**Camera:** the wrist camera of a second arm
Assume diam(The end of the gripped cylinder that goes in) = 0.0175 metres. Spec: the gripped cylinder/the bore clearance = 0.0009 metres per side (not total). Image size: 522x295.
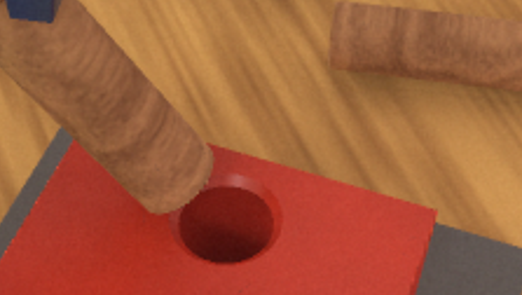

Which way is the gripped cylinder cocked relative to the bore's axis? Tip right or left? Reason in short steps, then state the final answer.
Tip at (179, 180)
30 mm back along its center line: (82, 78)
If it were straight, that would be at (169, 70)
The difference has a component of 89.7 px left
At about 5.7 px/mm, that's 89.7 / 5.7 = 15.7 mm
Its top leans asin(15.7 / 30) = 32° that way, so its tip points right
Answer: Right
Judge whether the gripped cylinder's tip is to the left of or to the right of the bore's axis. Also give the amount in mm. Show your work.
Tip at (179, 180), bore at (226, 218)
Gap along the axis ≈ 4.4 mm
Pushed straight in, it lands at (181, 194)
Its miss has a component of 43.3 px left
Scale that way ≈ 4.96 px/mm
Offset = 43.3 / 4.96 = 8.7 mm
Answer: Left, 8.7 mm
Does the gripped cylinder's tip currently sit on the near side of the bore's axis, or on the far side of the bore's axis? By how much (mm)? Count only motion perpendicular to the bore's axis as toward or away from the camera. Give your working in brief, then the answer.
Tip at (179, 180), bore at (226, 218)
Gap along the axis ≈ 4.4 mm
Pushed straight in, it lands at (181, 194)
Its miss has a component of 27.3 px to the far side
Scale that way ≈ 3.97 px/mm
Offset = 27.3 / 3.97 = 6.9 mm
Answer: Far side, 6.9 mm
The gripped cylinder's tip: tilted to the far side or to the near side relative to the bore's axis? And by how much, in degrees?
Near side, 9 degrees
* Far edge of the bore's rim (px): (223, 180)
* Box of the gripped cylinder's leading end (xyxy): [148, 148, 212, 212]
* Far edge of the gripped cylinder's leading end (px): (181, 152)
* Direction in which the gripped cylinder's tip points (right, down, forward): [0.54, 0.50, 0.68]
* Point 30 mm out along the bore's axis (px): (222, 114)
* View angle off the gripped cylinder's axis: 56 degrees
